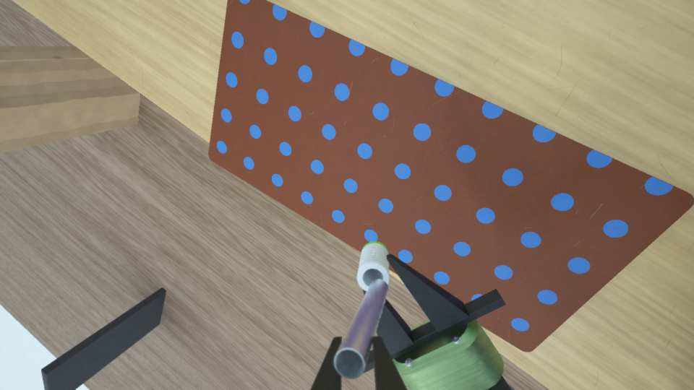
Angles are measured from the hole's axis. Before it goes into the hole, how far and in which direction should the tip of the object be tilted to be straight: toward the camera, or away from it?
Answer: 10° toward the camera

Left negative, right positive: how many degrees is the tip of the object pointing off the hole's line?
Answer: 7°

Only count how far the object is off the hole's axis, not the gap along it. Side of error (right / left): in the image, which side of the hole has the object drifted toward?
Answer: Right

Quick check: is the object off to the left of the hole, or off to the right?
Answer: It's off to the right.

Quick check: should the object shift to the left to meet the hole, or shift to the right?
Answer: It should shift to the left.

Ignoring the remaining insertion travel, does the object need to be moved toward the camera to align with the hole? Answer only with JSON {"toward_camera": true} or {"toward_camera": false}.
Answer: {"toward_camera": true}

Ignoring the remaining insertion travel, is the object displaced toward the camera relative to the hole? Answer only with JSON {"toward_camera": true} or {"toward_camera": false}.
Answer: {"toward_camera": false}
